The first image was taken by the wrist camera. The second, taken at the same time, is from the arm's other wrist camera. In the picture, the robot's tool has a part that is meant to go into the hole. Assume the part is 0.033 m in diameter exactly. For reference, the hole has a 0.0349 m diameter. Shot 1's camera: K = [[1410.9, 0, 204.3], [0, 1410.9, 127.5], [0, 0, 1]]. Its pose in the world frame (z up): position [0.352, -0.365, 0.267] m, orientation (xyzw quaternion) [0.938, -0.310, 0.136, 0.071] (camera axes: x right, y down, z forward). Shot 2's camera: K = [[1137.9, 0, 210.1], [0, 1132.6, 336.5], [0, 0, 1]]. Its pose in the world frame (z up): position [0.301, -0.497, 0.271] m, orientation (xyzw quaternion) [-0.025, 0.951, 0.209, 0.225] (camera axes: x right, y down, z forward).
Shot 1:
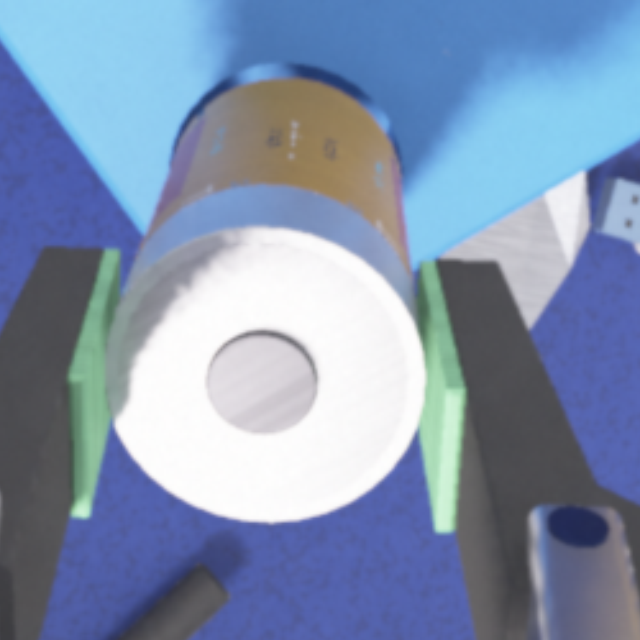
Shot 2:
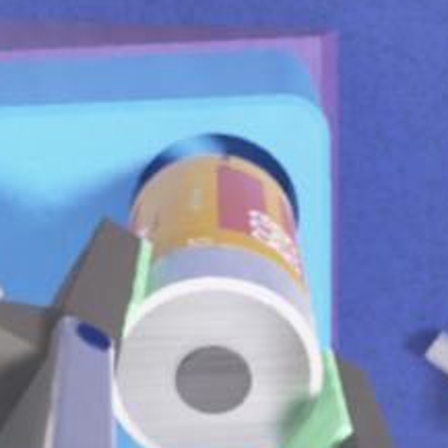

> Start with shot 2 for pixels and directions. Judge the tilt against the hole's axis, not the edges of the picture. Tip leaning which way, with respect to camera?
Toward the camera.

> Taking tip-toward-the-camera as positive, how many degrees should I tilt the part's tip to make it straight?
-2 degrees

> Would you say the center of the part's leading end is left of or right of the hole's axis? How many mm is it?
Left, 1 mm

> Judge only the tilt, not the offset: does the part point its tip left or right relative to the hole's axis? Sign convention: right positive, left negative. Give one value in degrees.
-1

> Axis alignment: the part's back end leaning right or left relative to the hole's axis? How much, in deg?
Right, 1°

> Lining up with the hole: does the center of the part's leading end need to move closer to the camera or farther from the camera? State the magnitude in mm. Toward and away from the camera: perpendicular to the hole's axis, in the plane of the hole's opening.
Closer, 1 mm
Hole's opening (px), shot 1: (285, 175)
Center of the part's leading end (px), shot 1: (284, 188)
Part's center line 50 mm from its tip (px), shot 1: (267, 334)
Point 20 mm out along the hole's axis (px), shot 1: (284, 225)
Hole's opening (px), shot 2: (214, 215)
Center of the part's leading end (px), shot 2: (211, 233)
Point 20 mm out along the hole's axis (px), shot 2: (213, 248)
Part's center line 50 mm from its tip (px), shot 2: (213, 345)
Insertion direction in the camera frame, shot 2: [0.01, -0.41, 0.91]
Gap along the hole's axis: 8 mm
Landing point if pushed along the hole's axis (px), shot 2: (211, 219)
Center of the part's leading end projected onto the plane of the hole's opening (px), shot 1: (285, 169)

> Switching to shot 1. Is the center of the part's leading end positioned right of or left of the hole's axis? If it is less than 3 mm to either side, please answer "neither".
neither

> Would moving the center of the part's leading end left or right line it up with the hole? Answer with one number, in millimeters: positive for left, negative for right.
0

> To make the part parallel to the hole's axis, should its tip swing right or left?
Left

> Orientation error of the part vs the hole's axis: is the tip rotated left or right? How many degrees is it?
Right, 2°
